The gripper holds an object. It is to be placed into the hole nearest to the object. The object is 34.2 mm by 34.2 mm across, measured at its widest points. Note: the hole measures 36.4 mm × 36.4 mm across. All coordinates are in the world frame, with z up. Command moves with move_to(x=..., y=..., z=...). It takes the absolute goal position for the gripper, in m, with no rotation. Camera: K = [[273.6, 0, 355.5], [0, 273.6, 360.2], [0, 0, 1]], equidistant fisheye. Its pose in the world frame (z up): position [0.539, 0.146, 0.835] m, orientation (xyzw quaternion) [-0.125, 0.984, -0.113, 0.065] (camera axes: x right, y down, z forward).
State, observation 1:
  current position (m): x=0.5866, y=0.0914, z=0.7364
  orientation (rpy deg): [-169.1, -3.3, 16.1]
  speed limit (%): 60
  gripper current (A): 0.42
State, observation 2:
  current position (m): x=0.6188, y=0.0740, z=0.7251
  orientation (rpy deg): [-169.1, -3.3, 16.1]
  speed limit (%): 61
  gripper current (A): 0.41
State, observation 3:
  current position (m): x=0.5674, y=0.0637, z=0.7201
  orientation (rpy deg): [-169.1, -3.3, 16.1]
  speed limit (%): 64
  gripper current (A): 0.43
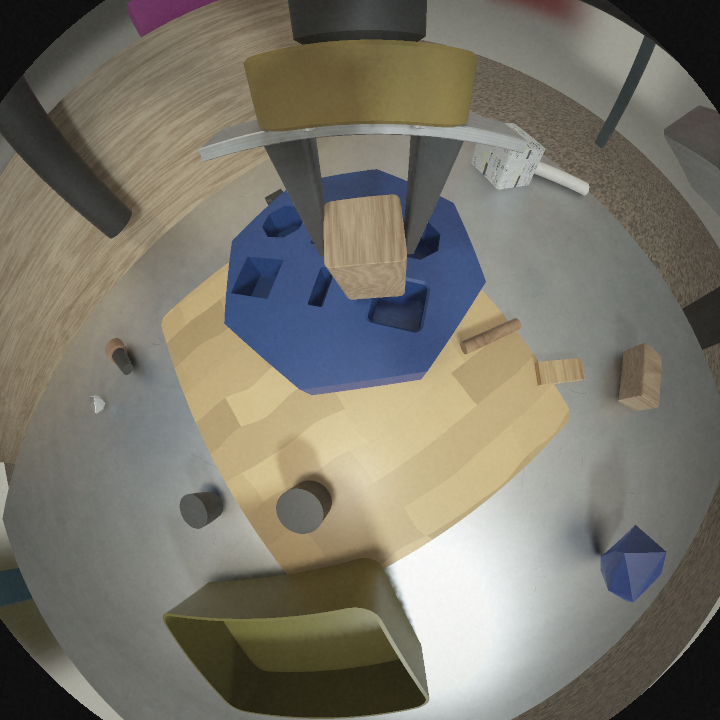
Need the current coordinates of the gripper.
x=0.5674, y=0.0637, z=0.7201

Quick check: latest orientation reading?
[-169.1, -3.3, 16.1]

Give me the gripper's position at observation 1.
x=0.5866, y=0.0914, z=0.7364

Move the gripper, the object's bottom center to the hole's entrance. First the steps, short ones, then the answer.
Now at x=0.5674, y=0.0637, z=0.7201
Move by x=-0.0165, y=0.0020, z=-0.0296
x: 0.5674 - 0.0165 = 0.5509
y: 0.0637 + 0.0020 = 0.0657
z: 0.7201 - 0.0296 = 0.6905
Answer: move_to(x=0.5509, y=0.0657, z=0.6905)

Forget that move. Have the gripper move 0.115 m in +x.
move_to(x=0.6824, y=0.0637, z=0.7201)
